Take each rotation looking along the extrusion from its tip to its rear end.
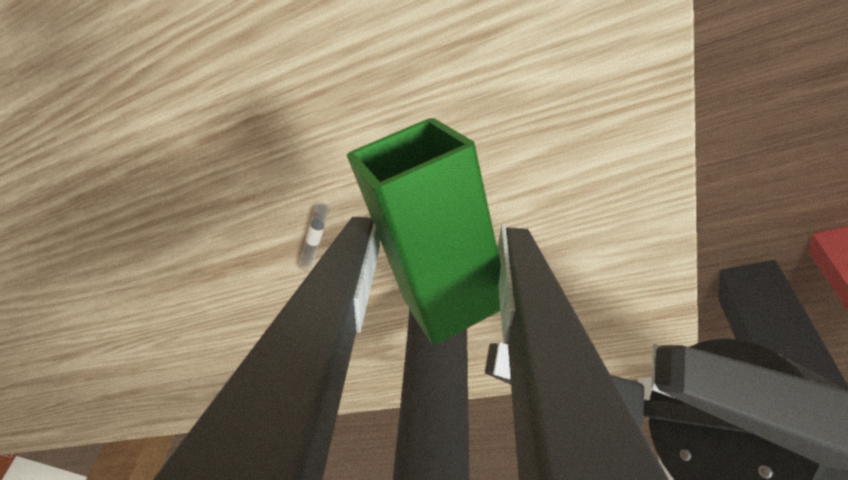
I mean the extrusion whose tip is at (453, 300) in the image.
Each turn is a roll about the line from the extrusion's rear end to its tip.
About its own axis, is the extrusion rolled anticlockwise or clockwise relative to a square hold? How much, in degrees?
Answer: 28° clockwise
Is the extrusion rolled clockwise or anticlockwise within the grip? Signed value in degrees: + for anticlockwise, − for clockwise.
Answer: -28
